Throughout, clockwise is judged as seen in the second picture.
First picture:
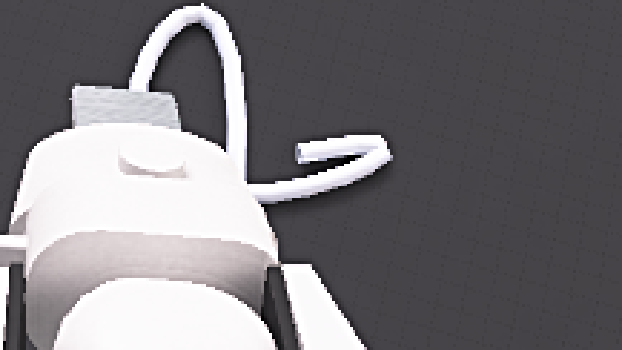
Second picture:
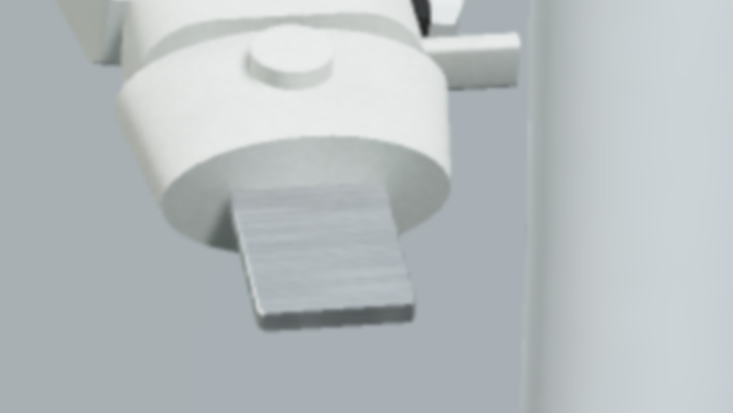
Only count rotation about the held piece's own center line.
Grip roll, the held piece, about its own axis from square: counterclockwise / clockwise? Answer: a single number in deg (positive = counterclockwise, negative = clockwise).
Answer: 7.4
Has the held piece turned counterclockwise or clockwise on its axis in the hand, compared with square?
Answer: Counterclockwise
